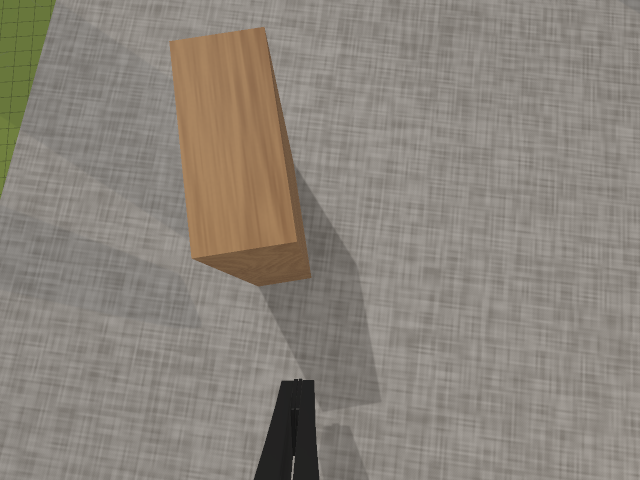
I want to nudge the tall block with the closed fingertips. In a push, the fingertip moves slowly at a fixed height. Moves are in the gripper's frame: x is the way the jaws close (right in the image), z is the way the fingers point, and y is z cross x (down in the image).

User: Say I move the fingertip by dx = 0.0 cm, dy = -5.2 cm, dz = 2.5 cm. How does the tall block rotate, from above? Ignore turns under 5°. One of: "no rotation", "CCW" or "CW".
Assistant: CCW

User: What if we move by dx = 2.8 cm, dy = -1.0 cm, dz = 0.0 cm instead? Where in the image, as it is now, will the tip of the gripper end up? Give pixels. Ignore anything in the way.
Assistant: (379, 373)

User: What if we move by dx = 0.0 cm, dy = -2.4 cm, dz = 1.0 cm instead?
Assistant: (298, 324)

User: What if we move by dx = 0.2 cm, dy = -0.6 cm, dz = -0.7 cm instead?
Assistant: (304, 397)

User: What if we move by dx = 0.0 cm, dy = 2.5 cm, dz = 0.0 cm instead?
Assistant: (301, 459)
